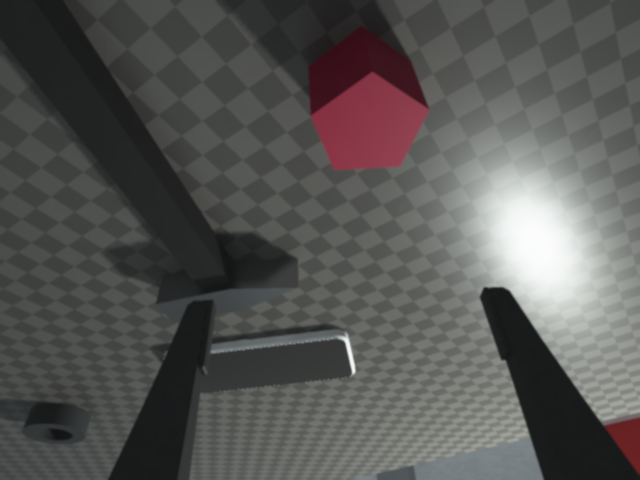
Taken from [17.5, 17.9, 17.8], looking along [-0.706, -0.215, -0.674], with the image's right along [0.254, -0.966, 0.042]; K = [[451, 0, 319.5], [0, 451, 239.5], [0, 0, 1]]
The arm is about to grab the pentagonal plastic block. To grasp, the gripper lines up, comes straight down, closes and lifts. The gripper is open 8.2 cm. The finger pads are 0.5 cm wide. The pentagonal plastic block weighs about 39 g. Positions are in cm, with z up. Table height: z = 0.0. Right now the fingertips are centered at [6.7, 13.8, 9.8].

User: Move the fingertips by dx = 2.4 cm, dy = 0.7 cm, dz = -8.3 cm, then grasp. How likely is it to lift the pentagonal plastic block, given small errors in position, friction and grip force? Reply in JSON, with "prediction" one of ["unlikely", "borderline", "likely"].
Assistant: {"prediction": "likely"}

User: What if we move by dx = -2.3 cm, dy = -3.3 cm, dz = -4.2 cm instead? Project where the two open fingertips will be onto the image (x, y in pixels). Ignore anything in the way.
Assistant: [300, 261] and [493, 252]

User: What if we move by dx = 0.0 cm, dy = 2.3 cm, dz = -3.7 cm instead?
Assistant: [161, 207] and [393, 197]
